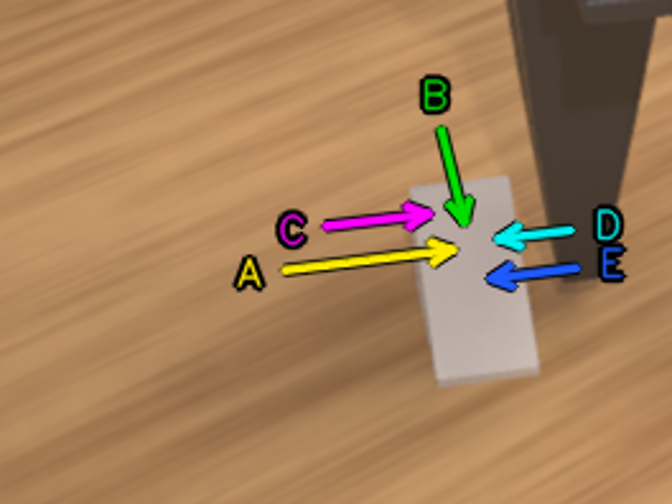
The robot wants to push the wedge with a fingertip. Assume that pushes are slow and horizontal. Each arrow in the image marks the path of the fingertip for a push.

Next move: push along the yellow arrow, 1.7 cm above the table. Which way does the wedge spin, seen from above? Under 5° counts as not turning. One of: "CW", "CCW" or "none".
CW
